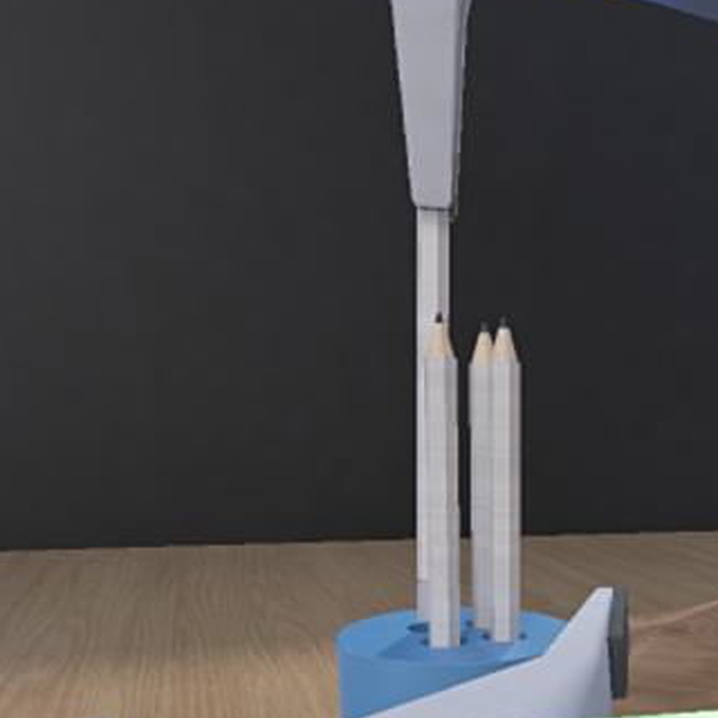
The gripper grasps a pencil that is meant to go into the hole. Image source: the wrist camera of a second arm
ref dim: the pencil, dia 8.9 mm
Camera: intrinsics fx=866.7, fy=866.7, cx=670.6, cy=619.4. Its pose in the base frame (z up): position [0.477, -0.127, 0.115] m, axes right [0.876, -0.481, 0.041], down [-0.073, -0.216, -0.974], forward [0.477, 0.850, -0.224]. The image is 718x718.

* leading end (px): [432, 622]
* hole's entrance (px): [429, 627]
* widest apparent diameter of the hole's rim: 45 px
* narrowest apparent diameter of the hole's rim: 10 px
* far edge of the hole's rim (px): [429, 622]
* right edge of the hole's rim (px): [452, 627]
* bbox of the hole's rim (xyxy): [407, 622, 452, 633]
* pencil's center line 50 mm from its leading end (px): [432, 456]
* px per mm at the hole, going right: 3.4
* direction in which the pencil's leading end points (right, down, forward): [-0.04, 0.99, 0.15]
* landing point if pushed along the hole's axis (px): [432, 628]
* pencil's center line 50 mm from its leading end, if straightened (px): [428, 456]
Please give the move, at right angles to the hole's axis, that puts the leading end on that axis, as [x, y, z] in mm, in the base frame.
[-0.4, 1.4, 0.0]
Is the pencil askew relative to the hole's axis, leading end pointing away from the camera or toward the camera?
toward
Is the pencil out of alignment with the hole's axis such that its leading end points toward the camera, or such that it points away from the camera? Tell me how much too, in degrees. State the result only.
toward, 4.4°
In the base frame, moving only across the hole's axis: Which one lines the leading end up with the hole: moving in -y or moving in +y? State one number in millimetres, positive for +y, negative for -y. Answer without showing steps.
1
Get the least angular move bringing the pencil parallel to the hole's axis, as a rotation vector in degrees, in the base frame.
[4, -2, 0]
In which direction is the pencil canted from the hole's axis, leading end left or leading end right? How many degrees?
left, 1.3°
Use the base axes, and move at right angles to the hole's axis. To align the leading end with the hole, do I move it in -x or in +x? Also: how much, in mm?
0 mm
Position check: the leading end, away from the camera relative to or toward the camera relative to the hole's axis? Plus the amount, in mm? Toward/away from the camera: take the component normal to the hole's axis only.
Hard to tell from this view: probably between 5 mm toward and 7 mm away. I'd look again from closer, or from another side.
